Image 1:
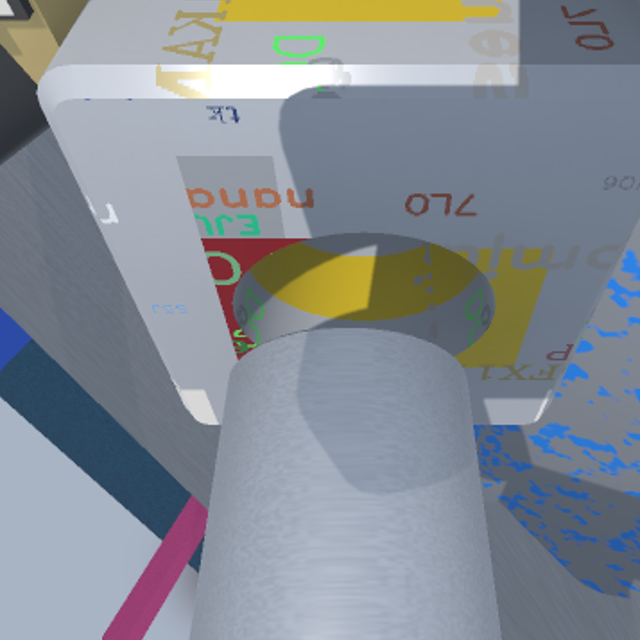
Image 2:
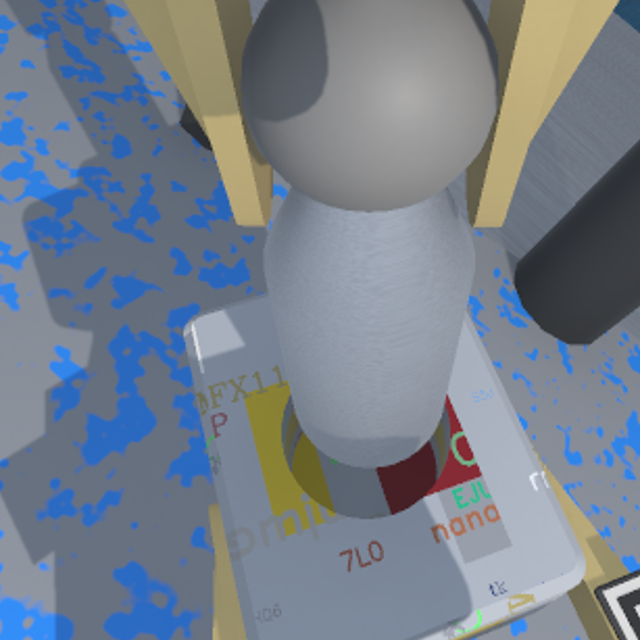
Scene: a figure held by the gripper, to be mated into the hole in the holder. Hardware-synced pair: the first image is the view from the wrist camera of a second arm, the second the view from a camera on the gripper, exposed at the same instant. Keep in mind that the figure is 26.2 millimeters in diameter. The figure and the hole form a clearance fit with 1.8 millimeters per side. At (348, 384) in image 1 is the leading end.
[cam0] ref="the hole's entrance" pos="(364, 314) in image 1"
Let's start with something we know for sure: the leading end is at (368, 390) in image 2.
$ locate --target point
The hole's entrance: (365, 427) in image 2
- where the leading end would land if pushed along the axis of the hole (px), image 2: (367, 403)

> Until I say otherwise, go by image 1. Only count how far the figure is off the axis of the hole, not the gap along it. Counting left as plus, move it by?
-1.7 mm

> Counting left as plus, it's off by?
1.7 mm
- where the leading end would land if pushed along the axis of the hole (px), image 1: (349, 332)
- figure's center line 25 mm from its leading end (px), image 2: (368, 325)

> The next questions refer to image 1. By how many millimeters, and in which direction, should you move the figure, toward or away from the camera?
3.9 mm toward the camera
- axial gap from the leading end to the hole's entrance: 6.5 mm
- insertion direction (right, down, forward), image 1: [0.00, -0.70, 0.71]
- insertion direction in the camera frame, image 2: [0.01, 0.62, 0.79]
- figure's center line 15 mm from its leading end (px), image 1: (346, 537)
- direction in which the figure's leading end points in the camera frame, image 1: [-0.01, -0.71, 0.71]

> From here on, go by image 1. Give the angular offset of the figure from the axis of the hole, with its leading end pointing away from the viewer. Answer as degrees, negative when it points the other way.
-0.3
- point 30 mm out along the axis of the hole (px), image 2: (368, 357)

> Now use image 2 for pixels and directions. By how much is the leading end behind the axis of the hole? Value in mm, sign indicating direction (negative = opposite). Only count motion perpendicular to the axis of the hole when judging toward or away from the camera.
4.3

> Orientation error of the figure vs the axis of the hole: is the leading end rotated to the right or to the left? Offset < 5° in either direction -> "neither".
neither
